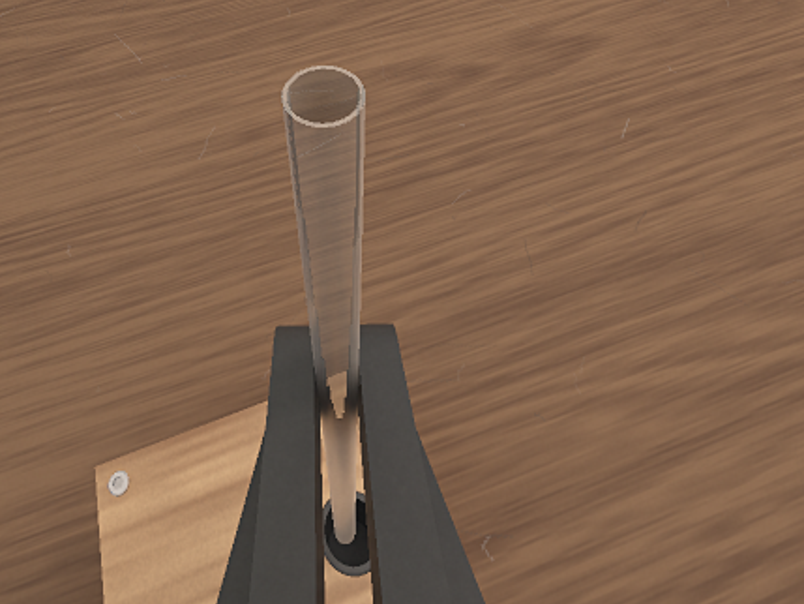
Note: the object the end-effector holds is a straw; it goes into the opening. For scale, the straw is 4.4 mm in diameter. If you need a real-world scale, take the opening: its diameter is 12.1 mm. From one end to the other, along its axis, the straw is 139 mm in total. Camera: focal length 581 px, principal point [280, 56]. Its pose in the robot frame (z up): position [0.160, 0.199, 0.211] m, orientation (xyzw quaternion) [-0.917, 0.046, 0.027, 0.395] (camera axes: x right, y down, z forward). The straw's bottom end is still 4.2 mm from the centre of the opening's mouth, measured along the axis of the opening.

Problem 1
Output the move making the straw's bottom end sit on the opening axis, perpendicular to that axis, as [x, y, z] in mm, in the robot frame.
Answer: [1.6, 0.5, 0.0]
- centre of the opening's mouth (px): [351, 530]
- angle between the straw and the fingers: 71°
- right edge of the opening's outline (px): [378, 530]
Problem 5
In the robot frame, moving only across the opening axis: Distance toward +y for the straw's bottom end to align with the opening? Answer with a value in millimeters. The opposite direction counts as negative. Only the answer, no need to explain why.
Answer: 0
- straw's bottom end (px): [344, 531]
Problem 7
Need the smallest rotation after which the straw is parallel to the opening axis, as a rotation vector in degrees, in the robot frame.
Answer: [0, 0, 0]
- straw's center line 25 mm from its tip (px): [343, 509]
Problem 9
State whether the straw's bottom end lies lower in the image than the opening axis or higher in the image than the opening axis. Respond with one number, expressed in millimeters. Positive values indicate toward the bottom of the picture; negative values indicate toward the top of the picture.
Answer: 1
